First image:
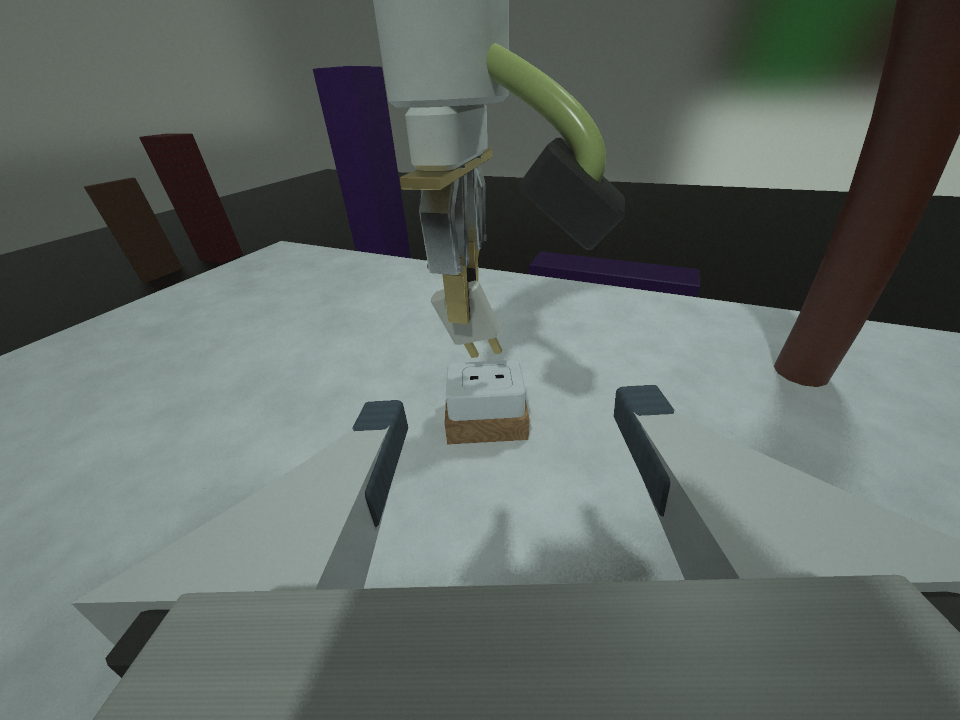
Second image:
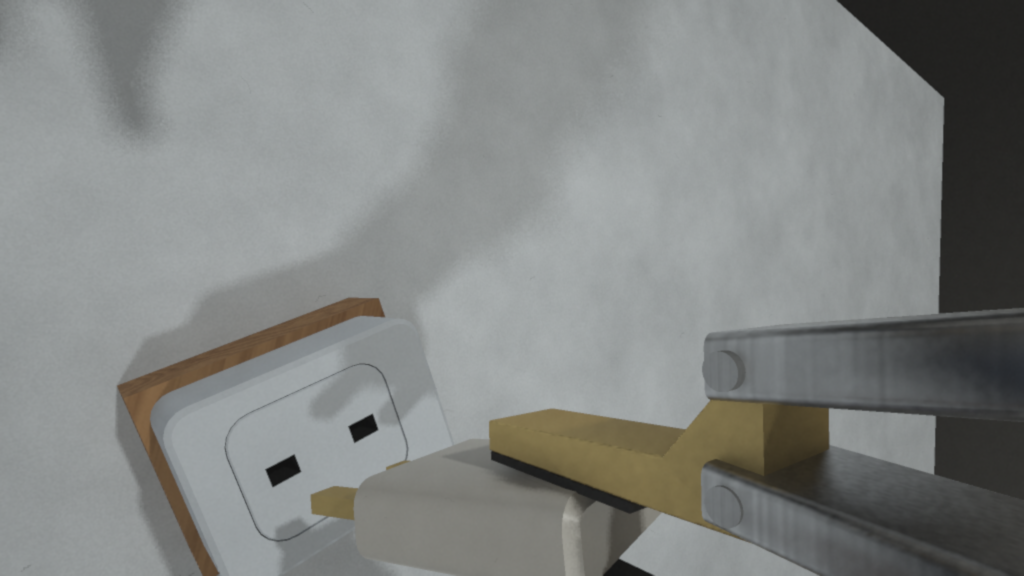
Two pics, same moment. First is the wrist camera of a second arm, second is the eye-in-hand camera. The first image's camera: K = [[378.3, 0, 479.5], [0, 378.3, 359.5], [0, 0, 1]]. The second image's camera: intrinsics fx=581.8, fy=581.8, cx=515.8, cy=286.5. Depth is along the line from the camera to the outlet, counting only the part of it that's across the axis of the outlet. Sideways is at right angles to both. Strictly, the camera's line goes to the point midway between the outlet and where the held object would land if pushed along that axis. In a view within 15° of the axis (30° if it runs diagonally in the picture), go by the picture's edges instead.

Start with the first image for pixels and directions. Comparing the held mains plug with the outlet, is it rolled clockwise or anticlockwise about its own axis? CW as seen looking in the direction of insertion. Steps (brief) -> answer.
Across its tip, its midline runs from (472, 357) to (502, 351)
Matched to the outlet, that would run from (471, 360) to (502, 348)
So it's rolled about 19° clockwise
=> clockwise

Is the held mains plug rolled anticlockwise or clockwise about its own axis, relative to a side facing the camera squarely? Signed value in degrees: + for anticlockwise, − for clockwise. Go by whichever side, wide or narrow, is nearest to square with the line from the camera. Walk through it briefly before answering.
Across its tip, its midline runs from (472, 357) to (502, 351)
Square to the camera, that would run from (472, 362) to (501, 346)
So it's rolled about 31° clockwise
=> -31

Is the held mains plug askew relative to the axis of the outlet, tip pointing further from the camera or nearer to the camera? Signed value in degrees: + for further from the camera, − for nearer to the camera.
-1

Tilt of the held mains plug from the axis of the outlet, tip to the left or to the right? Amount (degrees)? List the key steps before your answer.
Tip at (486, 354)
30 mm back along its center line: (472, 326)
If it were straight, that would be at (485, 323)
The difference has a component of 13.7 px to the left
At about 1.25 px/mm, that's 13.7 / 1.25 = 11.0 mm
Its back end leans asin(11.0 / 30) = 22° that way, so its tip points to the right
=> right, 22°

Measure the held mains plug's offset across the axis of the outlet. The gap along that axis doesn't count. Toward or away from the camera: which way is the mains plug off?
Away from the camera

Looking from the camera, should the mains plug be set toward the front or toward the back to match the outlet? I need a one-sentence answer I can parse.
It should be set toward the front.
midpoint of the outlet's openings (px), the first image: (486, 377)
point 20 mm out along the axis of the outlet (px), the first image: (486, 358)
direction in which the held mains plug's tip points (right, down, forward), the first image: [0.40, 0.75, 0.53]
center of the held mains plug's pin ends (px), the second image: (360, 484)
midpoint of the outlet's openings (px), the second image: (325, 448)
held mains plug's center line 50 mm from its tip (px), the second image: (553, 503)
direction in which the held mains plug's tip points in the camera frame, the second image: [-0.85, 0.11, 0.52]
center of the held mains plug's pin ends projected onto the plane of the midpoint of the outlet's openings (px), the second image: (327, 463)
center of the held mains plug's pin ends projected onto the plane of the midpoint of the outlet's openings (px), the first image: (487, 374)

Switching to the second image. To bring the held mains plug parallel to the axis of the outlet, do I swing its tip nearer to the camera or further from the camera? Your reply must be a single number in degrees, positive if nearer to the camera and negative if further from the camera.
-13
